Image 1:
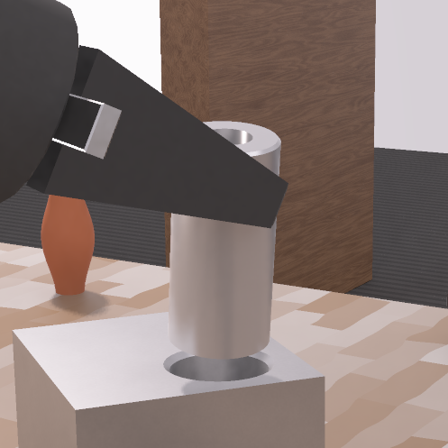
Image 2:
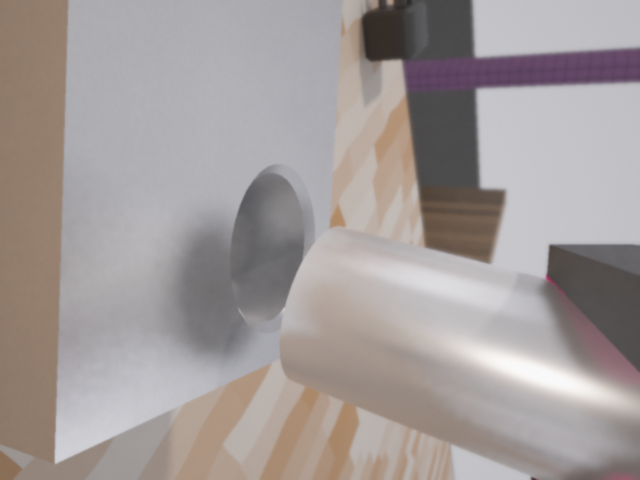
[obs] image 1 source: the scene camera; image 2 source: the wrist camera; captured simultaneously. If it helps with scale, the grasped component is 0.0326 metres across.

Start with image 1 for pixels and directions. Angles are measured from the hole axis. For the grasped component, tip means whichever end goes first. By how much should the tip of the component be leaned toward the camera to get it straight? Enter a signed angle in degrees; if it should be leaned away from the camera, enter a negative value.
9°

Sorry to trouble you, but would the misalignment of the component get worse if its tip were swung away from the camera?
Yes

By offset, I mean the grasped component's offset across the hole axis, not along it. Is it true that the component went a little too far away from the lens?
No

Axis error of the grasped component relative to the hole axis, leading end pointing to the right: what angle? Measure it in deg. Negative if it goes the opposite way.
-3

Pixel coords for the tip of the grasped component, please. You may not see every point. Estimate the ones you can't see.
(218, 335)

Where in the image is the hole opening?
(219, 363)

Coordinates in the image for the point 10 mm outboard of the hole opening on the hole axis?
(218, 334)

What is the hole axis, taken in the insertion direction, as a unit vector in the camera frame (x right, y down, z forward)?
[0.02, 0.97, 0.25]

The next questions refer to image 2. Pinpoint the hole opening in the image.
(278, 248)

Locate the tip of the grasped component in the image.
(321, 304)

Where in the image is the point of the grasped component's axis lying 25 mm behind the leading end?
(441, 342)

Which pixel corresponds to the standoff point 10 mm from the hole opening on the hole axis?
(320, 252)

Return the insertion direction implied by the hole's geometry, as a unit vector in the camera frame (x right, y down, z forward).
[-0.90, -0.08, 0.42]

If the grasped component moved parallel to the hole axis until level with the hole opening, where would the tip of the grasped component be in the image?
(267, 296)

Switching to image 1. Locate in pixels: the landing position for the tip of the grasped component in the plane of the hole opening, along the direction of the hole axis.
(219, 373)

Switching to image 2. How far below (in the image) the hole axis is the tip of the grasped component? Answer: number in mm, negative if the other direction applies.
+10

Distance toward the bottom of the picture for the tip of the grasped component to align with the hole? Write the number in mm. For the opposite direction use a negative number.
-10
